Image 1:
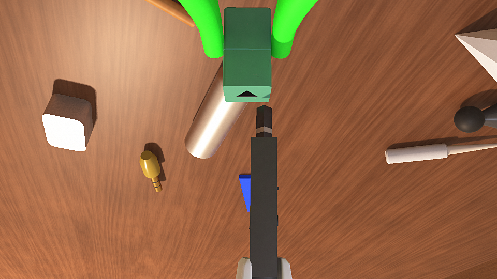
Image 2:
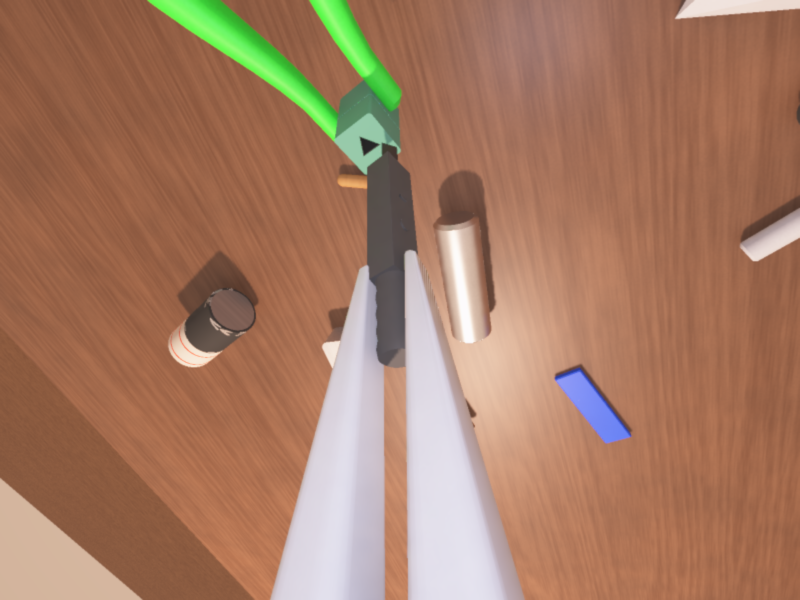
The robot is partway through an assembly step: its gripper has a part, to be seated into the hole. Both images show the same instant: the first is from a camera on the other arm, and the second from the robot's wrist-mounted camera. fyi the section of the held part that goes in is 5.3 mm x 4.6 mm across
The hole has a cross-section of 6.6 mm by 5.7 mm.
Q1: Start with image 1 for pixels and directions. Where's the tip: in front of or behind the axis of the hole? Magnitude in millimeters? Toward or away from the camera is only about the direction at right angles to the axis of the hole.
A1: behind, 3.2 mm
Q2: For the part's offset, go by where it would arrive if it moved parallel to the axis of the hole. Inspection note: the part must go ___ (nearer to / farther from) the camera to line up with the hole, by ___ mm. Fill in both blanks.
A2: Nearer to, 3.2 mm
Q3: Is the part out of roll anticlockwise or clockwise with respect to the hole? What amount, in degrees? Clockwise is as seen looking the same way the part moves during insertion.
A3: anticlockwise, 3°
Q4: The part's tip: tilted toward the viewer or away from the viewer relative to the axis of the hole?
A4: toward
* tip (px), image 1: (264, 106)
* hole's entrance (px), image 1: (247, 94)
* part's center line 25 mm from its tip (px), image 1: (263, 180)
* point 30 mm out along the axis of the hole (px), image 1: (246, 184)
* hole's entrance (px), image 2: (367, 145)
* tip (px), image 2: (387, 148)
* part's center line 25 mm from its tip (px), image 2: (390, 200)
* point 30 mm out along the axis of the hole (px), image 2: (364, 204)
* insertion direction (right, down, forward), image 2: [-0.02, -0.78, 0.62]
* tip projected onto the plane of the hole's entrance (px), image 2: (387, 142)
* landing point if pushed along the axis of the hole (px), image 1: (264, 97)
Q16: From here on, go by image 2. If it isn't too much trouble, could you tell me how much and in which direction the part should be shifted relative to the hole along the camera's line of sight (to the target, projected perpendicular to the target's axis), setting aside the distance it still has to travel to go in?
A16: 1.4 mm away from the camera
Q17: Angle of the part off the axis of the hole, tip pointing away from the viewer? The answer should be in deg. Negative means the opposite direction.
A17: -3
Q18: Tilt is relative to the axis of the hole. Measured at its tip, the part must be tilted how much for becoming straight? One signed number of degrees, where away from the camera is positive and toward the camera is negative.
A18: +3°
